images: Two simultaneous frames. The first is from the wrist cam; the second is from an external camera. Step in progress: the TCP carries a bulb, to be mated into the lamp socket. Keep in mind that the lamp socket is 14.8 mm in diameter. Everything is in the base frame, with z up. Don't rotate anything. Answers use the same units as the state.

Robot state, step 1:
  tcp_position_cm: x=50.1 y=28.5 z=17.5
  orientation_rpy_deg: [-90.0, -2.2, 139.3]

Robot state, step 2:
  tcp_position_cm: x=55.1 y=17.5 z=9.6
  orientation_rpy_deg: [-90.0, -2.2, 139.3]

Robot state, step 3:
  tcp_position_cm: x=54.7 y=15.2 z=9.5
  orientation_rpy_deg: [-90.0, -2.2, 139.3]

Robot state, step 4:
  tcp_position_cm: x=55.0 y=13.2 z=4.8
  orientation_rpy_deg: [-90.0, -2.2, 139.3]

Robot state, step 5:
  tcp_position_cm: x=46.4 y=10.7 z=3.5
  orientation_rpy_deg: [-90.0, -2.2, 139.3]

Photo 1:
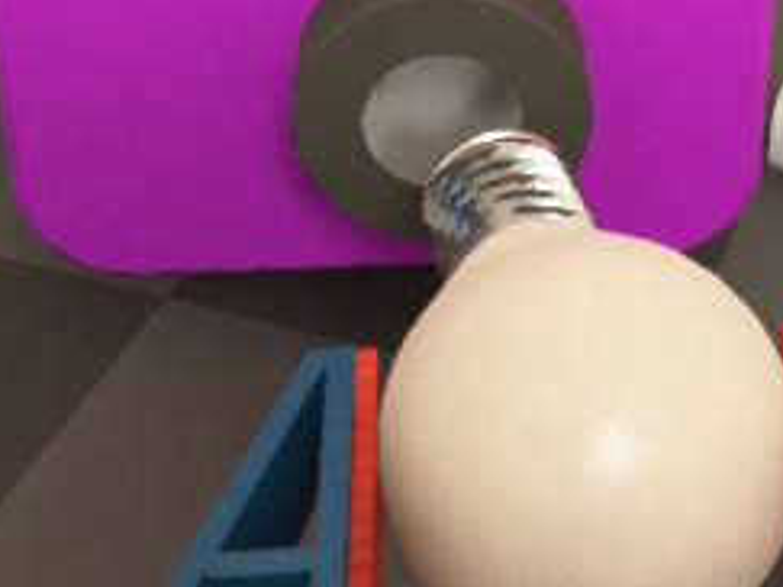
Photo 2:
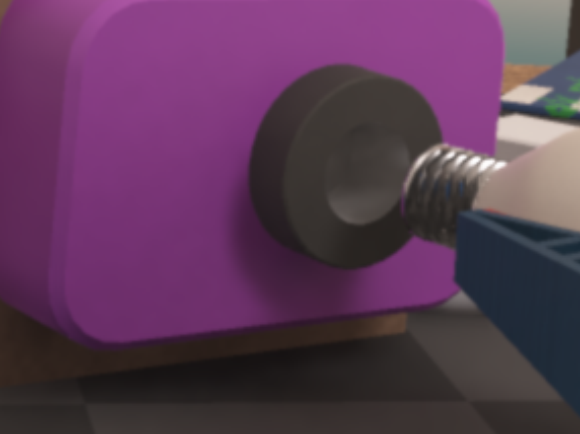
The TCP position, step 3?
x=54.7 y=15.2 z=9.5
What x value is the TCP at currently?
46.4
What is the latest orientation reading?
[-90.0, -2.2, 139.3]
